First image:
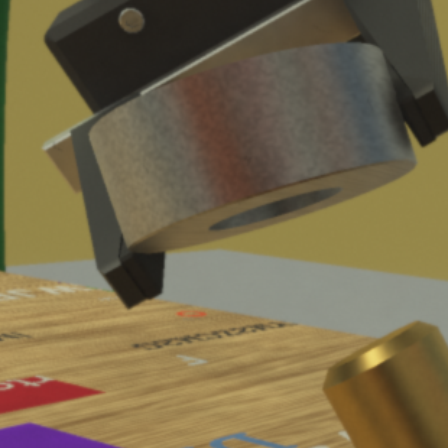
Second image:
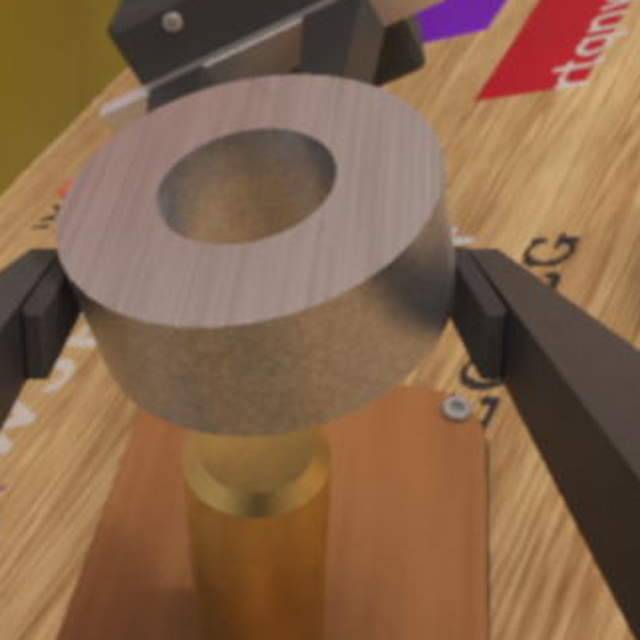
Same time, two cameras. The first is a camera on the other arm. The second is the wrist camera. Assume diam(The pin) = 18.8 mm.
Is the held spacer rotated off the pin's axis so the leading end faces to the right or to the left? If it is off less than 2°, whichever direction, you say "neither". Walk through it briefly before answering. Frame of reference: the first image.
Leading end at x=276, y=209
10 mm back along its center line: x=253, y=139
If it were straight, that would be at x=240, y=144
The difference has a component of 13.7 px to the right
At about 7.31 px/mm, that's 13.7 / 7.31 = 1.9 mm
Its tail end leans asin(1.9 / 10) = 11° that way, so its leading end points to the left
Answer: Left

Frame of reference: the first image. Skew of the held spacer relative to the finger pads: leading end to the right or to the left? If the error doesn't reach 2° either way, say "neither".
Left

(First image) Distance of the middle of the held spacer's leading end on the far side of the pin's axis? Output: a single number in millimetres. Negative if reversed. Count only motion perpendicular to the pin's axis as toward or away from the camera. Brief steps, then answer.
The first image: leading end at x=276, y=209, pin at x=373, y=345
The second image: leading end at x=274, y=290, pin at x=256, y=444
Let g be the gap along the axis, d the offset away from the first image's camera, and s the offset to the right in the first image
s ≈ -2.7 mm
In the first image it looks 22.8 mm out along the axis: 1.0 g + 0.06 d = 22.8
In the second image it looks 16.9 mm out along the axis: 0.65 g - 0.76 d - 0.06 s = 16.9
Solving: g = 22.9 mm, d = -2.4 mm
Answer: -2.4

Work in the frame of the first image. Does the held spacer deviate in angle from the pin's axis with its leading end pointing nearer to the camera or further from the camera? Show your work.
If it were straight, the held spacer would be seen about 95° from end-on
It's seen about 96° from end-on
Its tail end leans 96 - 95 = 1° further from the camera, so its leading end points nearer to the camera
Answer: Nearer
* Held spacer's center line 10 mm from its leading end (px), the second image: x=256, y=224
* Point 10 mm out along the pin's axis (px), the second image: x=254, y=387
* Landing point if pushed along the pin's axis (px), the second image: x=275, y=428
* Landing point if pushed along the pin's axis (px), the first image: x=357, y=355

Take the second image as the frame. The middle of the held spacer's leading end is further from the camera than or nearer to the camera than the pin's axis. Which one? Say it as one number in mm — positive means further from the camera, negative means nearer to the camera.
+2.5
